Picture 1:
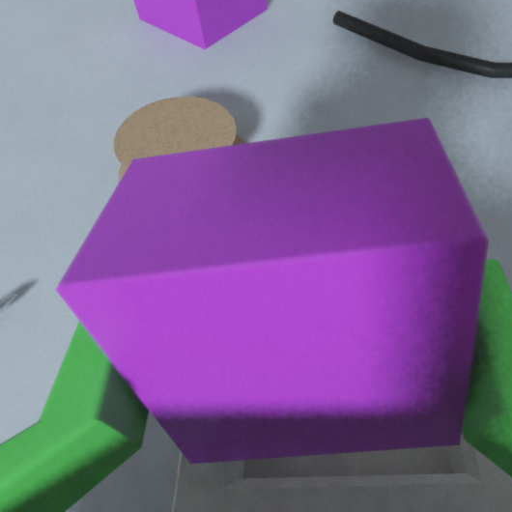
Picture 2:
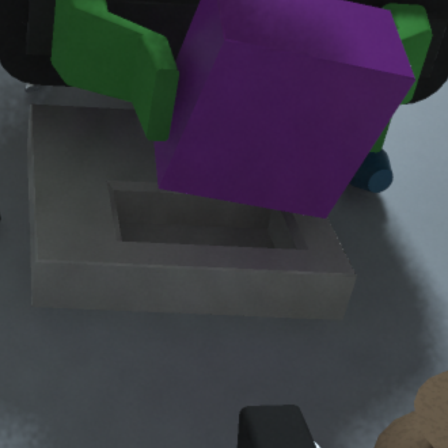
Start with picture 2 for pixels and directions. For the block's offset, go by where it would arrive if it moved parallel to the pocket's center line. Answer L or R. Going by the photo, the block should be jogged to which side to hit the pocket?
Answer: L
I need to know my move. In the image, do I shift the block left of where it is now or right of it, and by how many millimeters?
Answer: Left of it, 6 mm
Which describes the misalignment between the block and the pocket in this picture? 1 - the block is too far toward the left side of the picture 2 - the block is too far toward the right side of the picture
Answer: 2
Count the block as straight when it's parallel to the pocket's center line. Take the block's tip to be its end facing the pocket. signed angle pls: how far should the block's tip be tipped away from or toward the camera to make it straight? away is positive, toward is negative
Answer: -11.3°
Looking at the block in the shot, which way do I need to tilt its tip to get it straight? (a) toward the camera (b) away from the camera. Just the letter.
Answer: a
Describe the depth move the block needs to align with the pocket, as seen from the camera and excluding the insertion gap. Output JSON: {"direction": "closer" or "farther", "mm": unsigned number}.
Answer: {"direction": "closer", "mm": 2}
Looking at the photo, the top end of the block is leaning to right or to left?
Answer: right
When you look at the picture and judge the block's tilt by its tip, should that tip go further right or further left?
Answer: The tip should go further right.
